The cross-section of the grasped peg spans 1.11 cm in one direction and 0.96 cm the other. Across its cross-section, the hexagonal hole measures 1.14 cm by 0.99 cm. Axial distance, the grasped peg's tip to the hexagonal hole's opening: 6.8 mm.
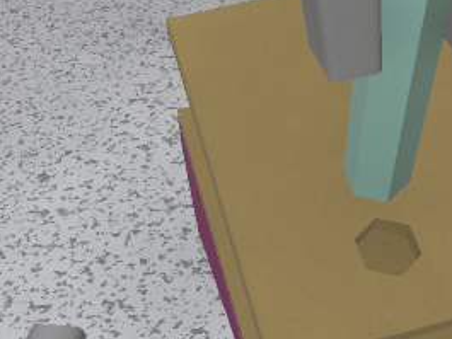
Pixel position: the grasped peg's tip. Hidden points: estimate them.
(376, 176)

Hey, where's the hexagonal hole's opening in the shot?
(388, 246)

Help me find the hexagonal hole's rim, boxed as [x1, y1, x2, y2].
[355, 218, 420, 275]

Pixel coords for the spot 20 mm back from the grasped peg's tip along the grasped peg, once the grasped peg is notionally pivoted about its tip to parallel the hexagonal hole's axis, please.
(391, 107)

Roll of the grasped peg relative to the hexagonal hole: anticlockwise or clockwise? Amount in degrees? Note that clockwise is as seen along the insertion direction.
2.3° clockwise

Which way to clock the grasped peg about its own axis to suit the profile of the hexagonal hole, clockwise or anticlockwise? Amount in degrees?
2.3° anticlockwise

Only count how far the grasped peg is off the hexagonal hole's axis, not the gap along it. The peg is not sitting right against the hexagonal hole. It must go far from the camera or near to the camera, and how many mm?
Near to the camera, by 8.5 mm.

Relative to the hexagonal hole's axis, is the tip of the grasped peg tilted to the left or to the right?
Right

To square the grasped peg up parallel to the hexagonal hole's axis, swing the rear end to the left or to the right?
Right
